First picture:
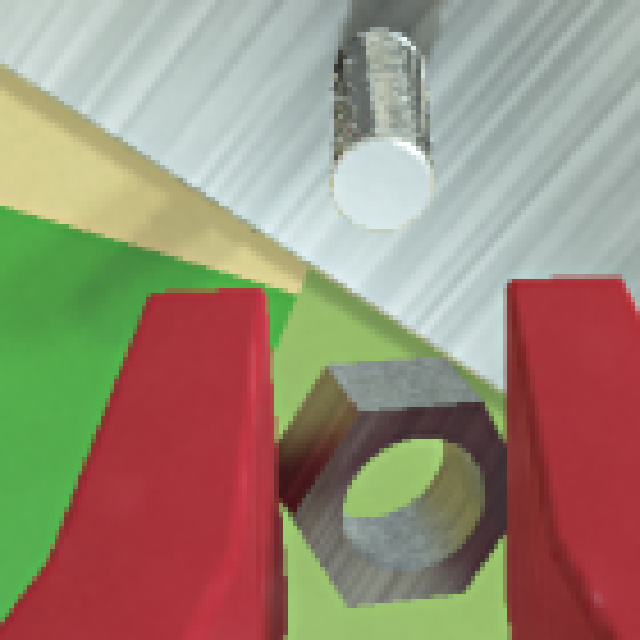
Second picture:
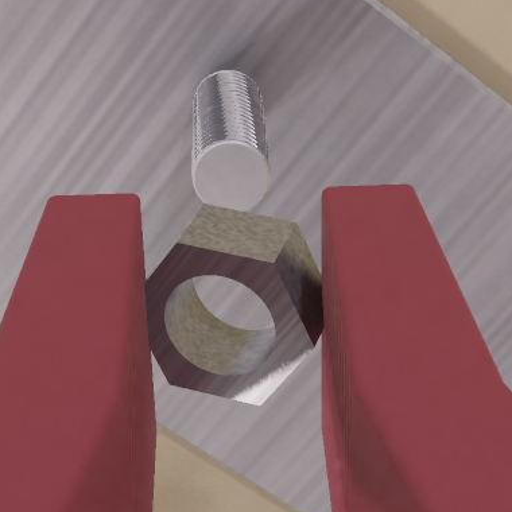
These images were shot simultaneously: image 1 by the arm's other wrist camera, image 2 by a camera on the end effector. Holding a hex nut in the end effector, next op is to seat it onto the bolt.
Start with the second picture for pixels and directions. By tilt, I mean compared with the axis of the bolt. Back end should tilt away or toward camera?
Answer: toward
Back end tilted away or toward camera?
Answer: away
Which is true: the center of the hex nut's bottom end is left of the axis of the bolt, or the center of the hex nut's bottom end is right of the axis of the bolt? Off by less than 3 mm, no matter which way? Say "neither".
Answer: neither
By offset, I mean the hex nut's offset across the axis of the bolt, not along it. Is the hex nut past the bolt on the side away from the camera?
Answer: No
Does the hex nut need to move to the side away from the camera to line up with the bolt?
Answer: Yes
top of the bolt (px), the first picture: (381, 186)
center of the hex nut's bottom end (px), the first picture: (377, 454)
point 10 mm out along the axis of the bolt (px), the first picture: (383, 246)
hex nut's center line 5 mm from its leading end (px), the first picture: (404, 491)
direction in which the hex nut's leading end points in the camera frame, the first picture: [-0.33, -0.47, 0.82]
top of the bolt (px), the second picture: (231, 178)
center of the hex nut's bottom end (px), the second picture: (245, 282)
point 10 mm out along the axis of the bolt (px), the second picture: (232, 217)
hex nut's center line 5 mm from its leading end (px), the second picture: (226, 314)
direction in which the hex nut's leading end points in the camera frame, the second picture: [0.28, -0.53, 0.80]
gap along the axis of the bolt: 31.3 mm
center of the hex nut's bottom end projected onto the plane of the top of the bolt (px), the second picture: (237, 145)
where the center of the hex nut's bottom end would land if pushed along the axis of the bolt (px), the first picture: (373, 227)
